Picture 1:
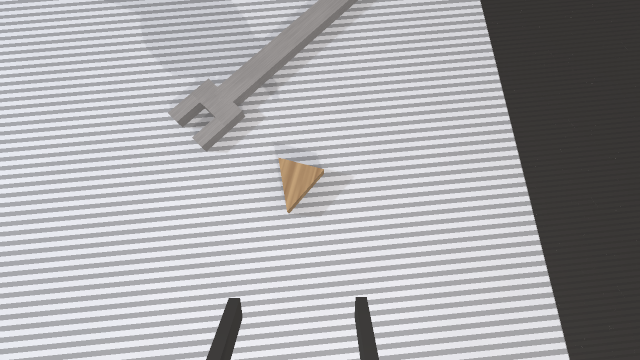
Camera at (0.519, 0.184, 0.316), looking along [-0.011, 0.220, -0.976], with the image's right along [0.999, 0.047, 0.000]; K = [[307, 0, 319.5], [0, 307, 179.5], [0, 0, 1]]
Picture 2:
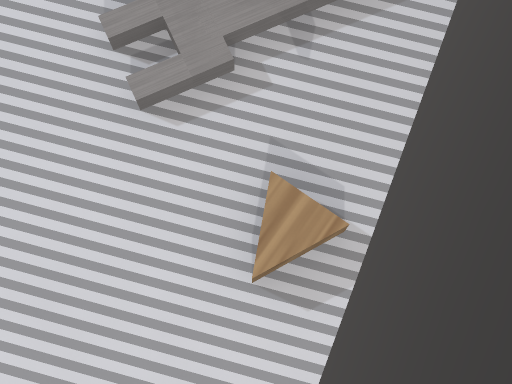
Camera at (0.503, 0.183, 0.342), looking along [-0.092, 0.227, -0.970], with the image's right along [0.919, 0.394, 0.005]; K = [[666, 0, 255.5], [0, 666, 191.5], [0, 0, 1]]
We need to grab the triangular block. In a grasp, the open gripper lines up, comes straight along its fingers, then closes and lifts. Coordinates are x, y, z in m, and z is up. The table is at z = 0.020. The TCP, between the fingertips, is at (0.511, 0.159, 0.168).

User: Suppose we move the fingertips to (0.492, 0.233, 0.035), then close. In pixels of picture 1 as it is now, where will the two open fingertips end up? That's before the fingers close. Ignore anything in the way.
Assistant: (265, 194) and (320, 193)

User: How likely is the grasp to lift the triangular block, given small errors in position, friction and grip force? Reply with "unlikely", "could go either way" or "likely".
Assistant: unlikely
